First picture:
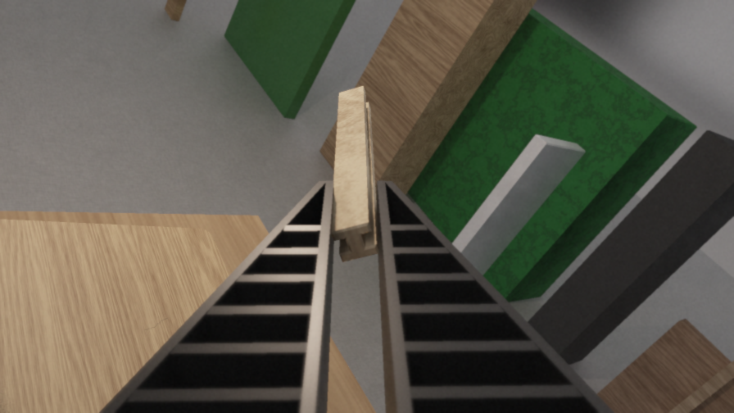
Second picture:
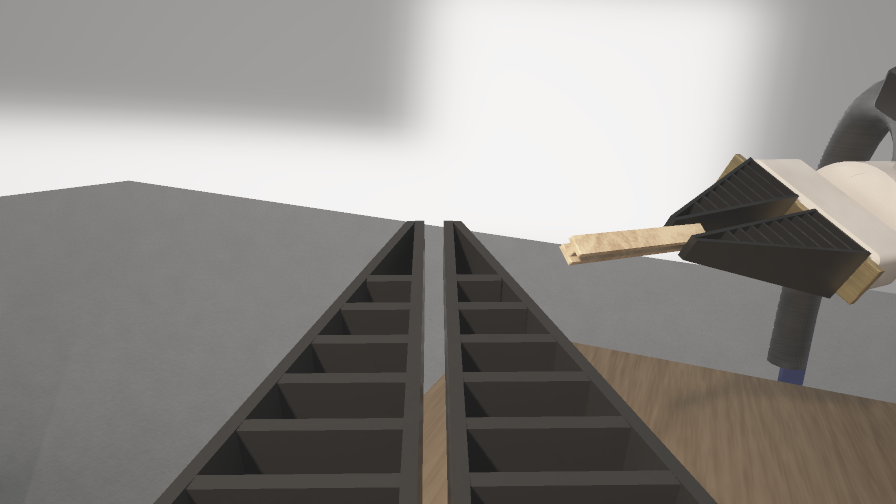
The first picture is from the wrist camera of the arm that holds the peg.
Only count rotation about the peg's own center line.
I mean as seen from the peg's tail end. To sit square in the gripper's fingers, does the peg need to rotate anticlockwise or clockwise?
Clockwise
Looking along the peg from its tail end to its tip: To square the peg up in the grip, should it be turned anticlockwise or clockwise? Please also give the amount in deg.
Clockwise, 17 deg
